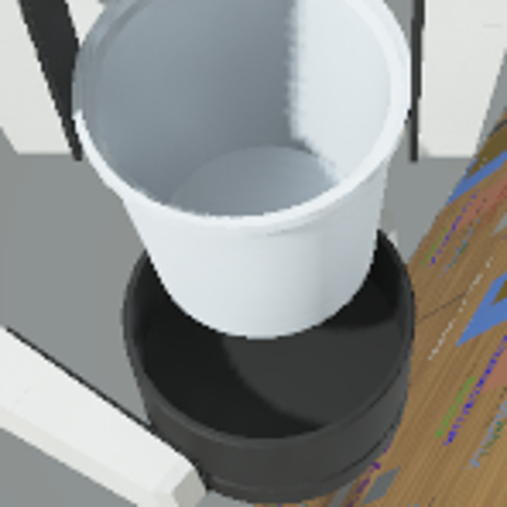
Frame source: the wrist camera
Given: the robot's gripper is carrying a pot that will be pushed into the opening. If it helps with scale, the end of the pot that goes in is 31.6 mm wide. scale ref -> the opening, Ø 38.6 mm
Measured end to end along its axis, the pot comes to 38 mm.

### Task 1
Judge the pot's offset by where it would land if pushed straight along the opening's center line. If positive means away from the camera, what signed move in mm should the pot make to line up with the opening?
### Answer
-11.2 mm
